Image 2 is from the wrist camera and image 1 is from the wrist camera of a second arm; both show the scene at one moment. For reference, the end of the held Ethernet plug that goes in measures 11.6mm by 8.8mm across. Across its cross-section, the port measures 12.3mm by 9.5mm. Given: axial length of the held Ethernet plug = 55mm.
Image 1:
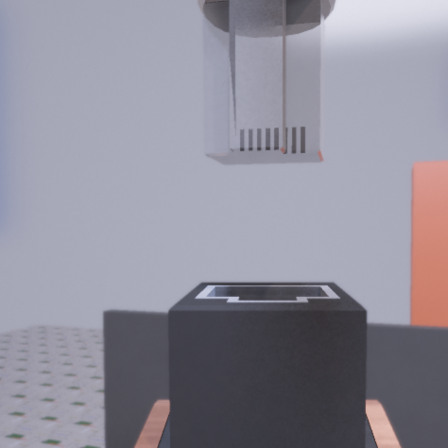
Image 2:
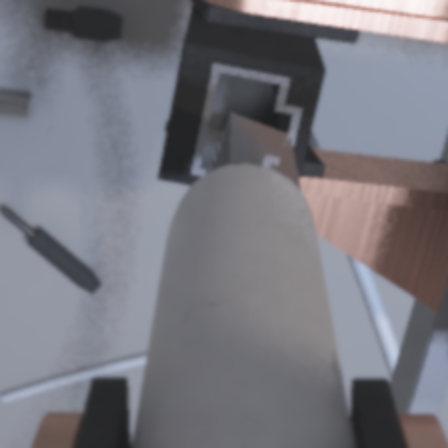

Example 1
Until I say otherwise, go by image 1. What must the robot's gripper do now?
Twist the held Ethernet plug 11° anticlockwise, as seen from its back end. Then slide it straight in.
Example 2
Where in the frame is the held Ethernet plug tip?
x=266, y=159
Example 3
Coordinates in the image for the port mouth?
x=267, y=291
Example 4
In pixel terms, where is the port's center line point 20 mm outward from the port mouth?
x=267, y=102
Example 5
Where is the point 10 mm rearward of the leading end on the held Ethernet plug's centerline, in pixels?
x=266, y=62
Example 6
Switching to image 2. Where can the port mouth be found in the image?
x=239, y=127
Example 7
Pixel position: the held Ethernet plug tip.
x=239, y=172
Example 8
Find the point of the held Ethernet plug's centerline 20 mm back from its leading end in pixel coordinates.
x=239, y=261
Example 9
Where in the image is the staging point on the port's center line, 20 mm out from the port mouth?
x=239, y=193
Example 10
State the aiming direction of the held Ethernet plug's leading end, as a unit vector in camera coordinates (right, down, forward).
[0.03, -0.30, 0.95]
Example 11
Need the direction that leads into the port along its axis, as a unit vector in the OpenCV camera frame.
[0.03, -0.30, 0.95]
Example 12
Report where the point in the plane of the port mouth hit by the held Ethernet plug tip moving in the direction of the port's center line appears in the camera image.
x=239, y=127
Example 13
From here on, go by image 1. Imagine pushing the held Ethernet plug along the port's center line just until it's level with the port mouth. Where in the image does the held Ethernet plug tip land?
x=266, y=291
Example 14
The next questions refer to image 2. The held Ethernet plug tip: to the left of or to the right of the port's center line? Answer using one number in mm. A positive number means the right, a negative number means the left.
0.0
